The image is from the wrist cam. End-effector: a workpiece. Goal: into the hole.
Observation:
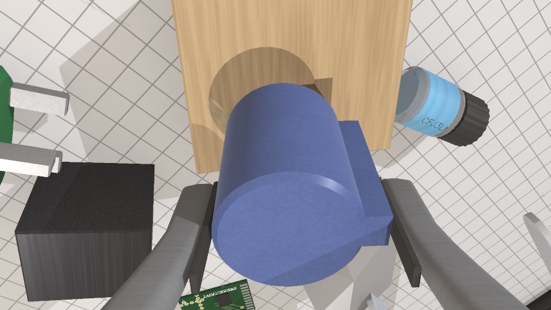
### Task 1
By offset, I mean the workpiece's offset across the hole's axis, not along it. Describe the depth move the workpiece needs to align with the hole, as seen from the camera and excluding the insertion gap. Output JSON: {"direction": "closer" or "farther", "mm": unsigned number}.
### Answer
{"direction": "closer", "mm": 3}

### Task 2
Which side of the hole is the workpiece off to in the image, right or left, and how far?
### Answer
Right, 1 mm

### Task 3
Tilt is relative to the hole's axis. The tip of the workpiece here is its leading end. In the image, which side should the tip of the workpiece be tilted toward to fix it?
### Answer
Left

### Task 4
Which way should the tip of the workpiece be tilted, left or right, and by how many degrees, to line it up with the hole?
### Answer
Left, 10 degrees

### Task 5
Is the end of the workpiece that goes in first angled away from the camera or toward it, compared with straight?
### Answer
away

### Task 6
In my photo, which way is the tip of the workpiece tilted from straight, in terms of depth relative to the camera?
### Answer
Away from the camera
